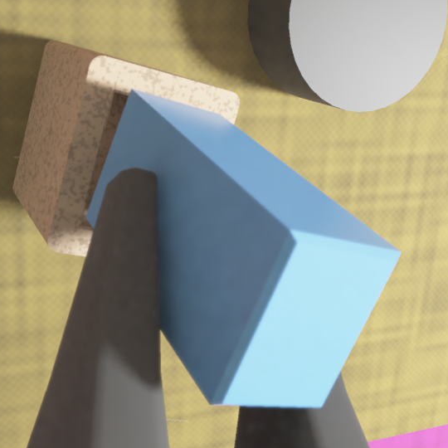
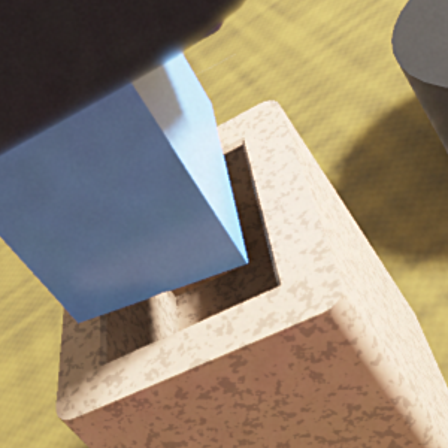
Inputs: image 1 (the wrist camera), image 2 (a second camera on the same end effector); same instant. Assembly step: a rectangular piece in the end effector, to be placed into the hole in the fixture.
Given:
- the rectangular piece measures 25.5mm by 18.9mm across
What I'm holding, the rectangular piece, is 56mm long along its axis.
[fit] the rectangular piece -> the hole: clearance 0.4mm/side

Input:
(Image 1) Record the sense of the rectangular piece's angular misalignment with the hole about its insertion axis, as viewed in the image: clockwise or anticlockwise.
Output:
clockwise
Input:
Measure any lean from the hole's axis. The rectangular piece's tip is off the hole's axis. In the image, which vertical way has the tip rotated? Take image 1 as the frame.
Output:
Up
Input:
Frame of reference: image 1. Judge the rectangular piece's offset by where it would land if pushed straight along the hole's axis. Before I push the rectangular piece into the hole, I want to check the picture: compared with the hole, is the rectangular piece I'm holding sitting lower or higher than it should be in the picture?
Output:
higher
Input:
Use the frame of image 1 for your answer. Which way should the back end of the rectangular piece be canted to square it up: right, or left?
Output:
It should be canted left.
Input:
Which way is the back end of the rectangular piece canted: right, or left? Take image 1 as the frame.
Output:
It's canted right.
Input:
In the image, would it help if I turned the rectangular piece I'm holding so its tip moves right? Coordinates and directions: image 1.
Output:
Yes
